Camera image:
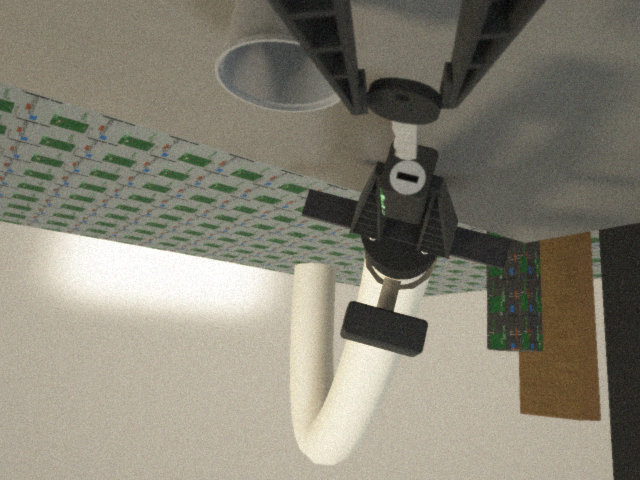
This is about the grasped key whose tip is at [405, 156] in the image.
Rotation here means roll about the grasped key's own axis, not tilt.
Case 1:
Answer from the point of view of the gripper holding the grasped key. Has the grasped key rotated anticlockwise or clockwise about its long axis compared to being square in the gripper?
Clockwise
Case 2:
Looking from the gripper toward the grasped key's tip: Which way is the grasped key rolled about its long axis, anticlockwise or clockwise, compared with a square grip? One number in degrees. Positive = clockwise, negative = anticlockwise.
+15
